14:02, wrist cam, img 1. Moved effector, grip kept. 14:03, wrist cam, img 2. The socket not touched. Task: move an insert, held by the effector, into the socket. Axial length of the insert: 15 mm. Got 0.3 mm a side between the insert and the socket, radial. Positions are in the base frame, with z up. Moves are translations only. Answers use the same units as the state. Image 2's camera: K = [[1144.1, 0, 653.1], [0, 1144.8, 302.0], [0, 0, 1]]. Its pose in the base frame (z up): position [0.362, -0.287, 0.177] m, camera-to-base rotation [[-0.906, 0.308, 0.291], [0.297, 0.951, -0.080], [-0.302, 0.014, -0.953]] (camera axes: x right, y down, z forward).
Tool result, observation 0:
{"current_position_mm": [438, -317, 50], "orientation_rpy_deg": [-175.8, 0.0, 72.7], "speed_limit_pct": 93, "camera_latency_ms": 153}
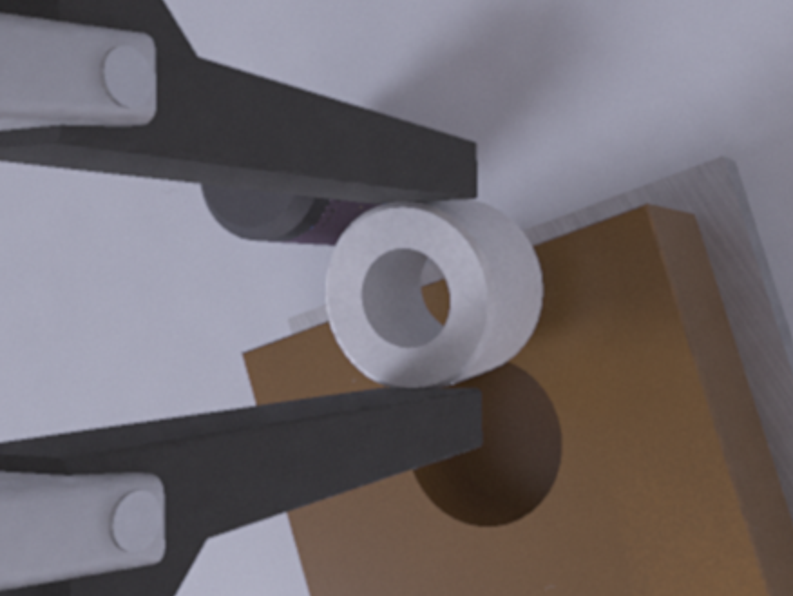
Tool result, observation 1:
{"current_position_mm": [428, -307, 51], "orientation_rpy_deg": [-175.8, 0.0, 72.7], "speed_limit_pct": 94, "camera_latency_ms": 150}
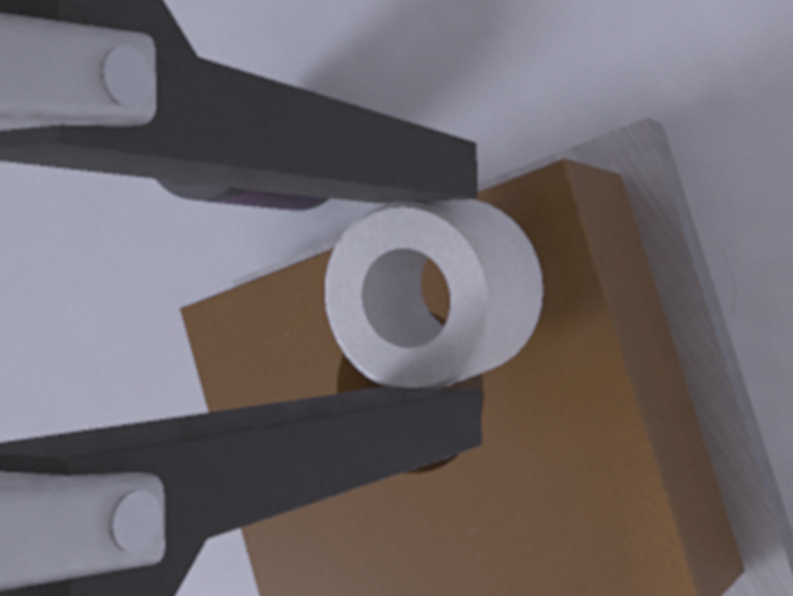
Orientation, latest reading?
[-175.8, 0.0, 72.7]
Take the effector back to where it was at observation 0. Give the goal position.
[438, -317, 50]
